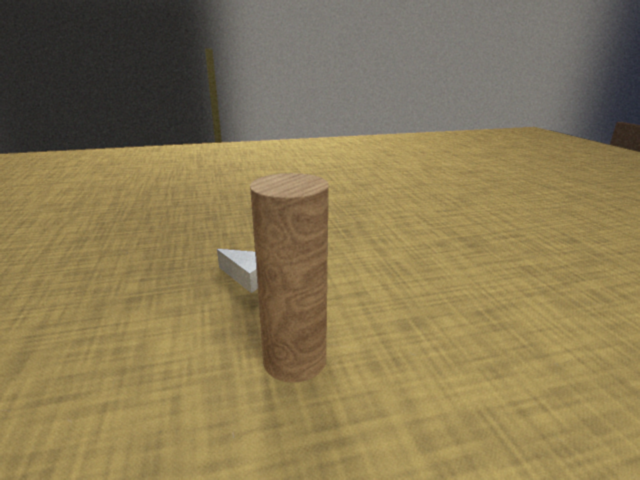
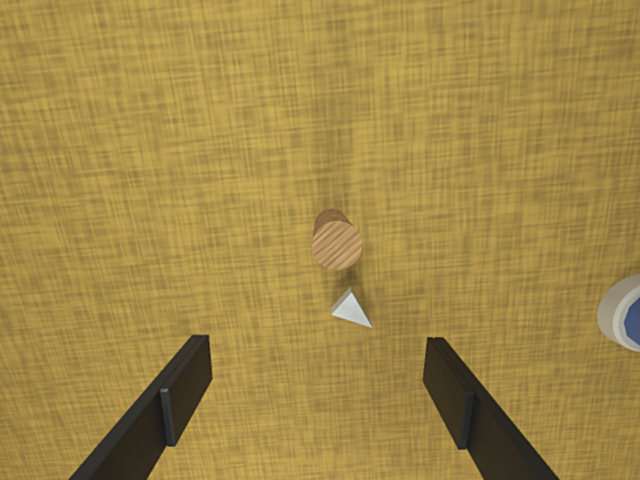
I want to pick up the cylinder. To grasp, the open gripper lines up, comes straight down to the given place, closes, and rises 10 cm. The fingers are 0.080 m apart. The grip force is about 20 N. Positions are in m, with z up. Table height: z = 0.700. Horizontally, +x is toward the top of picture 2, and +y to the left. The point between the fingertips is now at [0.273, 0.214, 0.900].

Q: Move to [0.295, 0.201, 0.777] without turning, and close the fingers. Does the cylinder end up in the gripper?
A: Yes

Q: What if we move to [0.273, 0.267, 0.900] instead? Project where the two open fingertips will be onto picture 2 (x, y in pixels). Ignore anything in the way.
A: [68, 356] and [281, 359]

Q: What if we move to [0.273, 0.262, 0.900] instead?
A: [83, 356] and [295, 359]

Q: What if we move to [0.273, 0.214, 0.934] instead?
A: [157, 442] and [476, 446]

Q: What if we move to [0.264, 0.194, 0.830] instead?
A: [287, 299] and [410, 300]
